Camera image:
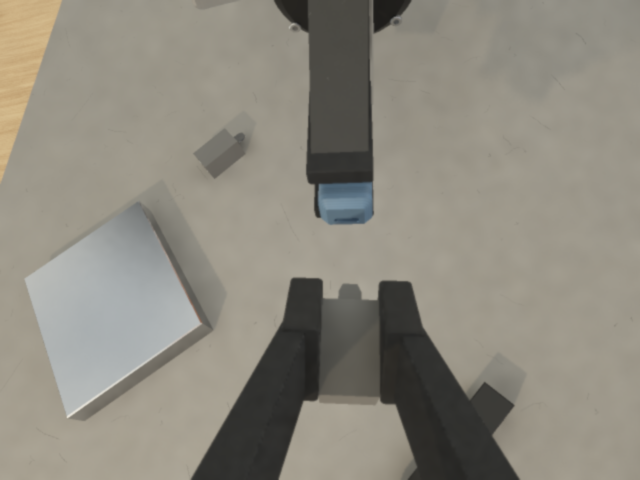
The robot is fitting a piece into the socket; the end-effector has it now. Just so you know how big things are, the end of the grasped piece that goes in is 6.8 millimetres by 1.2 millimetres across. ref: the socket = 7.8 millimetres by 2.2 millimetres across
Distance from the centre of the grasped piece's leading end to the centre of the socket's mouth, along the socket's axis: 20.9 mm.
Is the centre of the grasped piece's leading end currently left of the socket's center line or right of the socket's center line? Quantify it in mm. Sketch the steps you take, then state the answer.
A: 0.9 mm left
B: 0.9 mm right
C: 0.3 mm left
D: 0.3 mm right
Leading end at [350, 284], socket at [347, 220]
Gap along the axis ≈ 20.9 mm
Pushed straight in, it lands at [349, 222]
Its miss has a component of 2.8 px right
Scale that way ≈ 3.18 px/mm
Offset = 2.8 / 3.18 = 0.9 mm
Answer: B
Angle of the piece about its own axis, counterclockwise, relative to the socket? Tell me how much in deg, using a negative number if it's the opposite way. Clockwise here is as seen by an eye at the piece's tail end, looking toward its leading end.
-5
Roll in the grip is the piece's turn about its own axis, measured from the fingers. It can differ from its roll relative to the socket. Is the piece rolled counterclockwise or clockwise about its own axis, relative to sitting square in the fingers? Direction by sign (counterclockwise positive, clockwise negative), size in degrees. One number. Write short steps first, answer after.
Across its leading end, its midline runs from [342, 284] to [357, 284]
Square in the fingers, that would run from [342, 284] to [357, 284]
So it's rolled about 0°
Answer: 0
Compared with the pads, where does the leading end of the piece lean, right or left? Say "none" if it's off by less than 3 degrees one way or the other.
none
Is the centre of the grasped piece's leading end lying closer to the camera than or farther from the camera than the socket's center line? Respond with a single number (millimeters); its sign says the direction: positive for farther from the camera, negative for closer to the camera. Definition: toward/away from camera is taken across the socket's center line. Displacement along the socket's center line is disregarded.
1.6
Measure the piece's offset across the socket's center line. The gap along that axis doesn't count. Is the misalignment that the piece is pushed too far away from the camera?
Yes
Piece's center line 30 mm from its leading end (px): [348, 387]
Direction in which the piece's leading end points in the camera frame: [0.04, -0.89, 0.45]
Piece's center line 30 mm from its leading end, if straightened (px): [350, 387]
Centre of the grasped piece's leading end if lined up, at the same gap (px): [347, 282]
